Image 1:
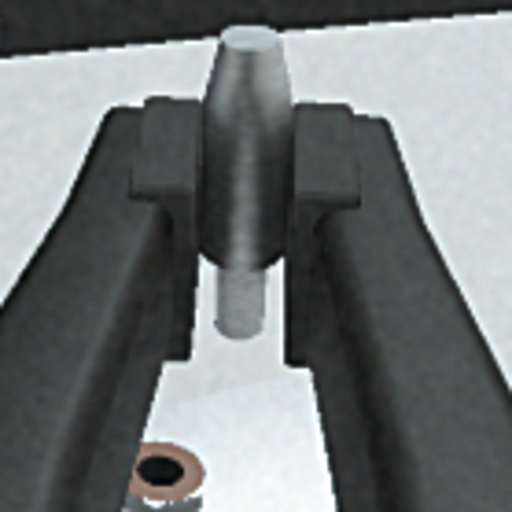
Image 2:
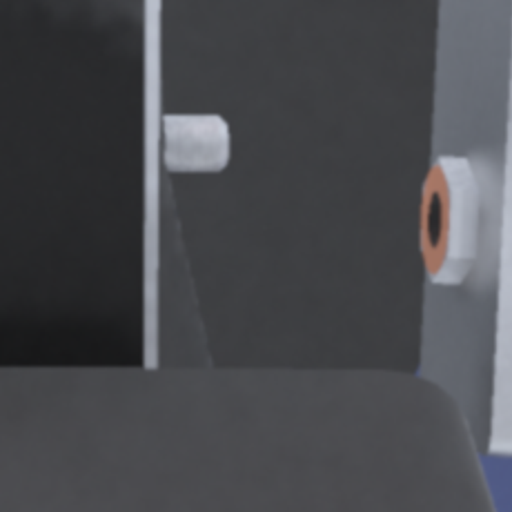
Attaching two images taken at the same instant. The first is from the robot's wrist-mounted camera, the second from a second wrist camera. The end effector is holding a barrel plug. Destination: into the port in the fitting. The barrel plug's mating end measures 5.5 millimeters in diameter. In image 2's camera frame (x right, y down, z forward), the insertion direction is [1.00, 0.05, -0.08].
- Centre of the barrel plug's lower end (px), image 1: [238, 331]
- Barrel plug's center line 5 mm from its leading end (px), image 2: [175, 143]
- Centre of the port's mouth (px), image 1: [160, 471]
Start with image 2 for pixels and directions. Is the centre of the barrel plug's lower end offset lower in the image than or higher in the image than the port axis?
Higher
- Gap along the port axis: 21.3 mm
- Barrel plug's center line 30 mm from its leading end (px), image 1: [248, 90]
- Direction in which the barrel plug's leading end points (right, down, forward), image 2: [0.99, -0.01, -0.11]
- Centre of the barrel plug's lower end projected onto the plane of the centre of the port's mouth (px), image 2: [445, 155]
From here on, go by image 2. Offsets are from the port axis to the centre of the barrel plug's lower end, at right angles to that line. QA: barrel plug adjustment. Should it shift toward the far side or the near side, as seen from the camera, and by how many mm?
Far side, 3.1 mm
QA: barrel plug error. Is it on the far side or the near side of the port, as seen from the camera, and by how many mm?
Near side, 3.1 mm
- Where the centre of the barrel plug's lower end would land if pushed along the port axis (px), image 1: [219, 472]
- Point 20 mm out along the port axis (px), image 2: [232, 208]
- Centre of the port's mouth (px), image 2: [435, 219]
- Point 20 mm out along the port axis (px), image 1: [174, 338]
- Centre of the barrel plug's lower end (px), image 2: [226, 143]
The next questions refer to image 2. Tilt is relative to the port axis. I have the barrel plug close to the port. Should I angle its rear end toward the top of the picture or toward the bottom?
Top
